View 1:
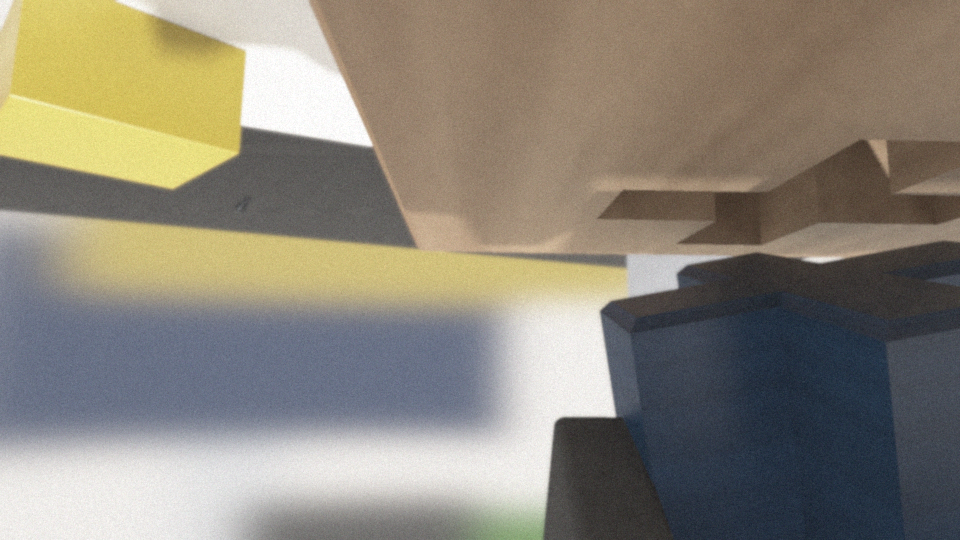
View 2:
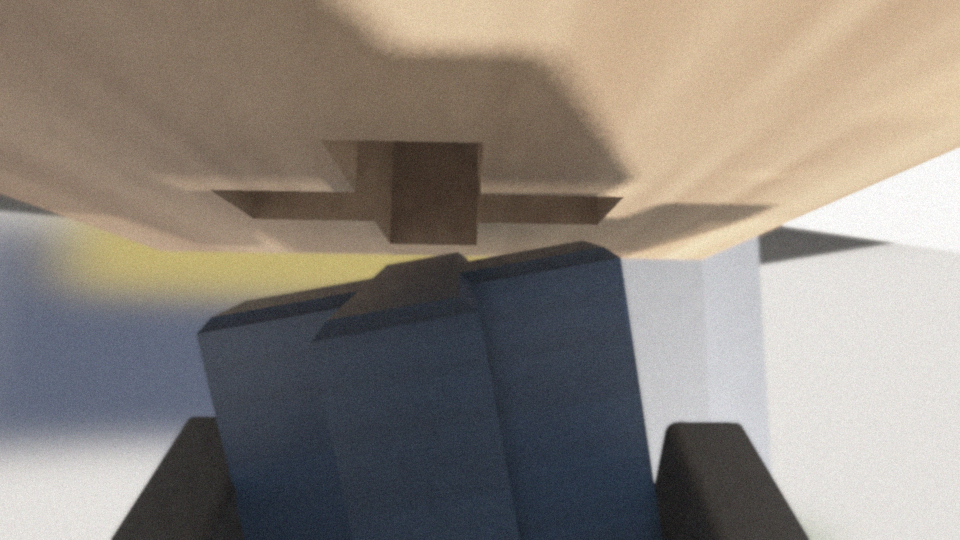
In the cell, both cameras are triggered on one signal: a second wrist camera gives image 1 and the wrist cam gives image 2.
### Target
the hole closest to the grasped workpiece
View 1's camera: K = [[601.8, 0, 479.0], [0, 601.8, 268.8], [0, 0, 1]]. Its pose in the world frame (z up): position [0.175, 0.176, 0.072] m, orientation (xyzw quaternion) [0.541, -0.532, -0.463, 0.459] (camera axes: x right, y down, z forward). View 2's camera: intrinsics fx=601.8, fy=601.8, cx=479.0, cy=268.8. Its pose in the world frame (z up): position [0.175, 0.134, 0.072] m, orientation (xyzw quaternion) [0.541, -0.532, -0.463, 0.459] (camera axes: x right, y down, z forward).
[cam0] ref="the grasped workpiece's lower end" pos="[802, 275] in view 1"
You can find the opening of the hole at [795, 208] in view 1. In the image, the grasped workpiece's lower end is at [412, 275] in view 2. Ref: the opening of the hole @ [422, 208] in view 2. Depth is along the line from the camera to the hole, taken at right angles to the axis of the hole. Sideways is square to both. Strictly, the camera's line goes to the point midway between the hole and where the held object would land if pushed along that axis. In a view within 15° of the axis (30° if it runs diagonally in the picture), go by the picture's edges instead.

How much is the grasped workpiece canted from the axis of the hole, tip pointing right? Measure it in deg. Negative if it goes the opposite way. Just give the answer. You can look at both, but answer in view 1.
-2

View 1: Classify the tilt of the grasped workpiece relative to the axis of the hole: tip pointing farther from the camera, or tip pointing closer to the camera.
closer

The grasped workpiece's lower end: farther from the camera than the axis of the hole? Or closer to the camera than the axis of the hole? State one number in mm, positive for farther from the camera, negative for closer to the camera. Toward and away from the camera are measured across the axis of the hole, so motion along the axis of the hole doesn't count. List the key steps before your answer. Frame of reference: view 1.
View 1: tip at [802, 275], hole at [795, 208]
View 2: tip at [412, 275], hole at [422, 208]
Let g be the gap along the axis, d the offset away from view 1's camera, and s the offset to the right in view 1
s ≈ 0.3 mm
In view 1 it looks 7.1 mm out along the axis: 0.97 g + 0.23 d = 7.1
In view 2 it looks -0.9 mm across the axis (right is positive): 0.56 d + 0.83 s = -0.9
Solving: g = 7.8 mm, d = -2.1 mm
=> -2.1
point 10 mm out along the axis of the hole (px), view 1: [801, 298]
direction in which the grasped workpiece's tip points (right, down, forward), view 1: [-0.17, -0.98, -0.12]
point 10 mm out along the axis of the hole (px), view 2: [420, 298]
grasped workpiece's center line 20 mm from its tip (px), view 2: [445, 452]
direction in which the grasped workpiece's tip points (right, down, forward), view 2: [-0.17, -0.98, -0.12]
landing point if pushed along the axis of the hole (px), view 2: [414, 204]
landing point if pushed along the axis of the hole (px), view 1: [797, 204]
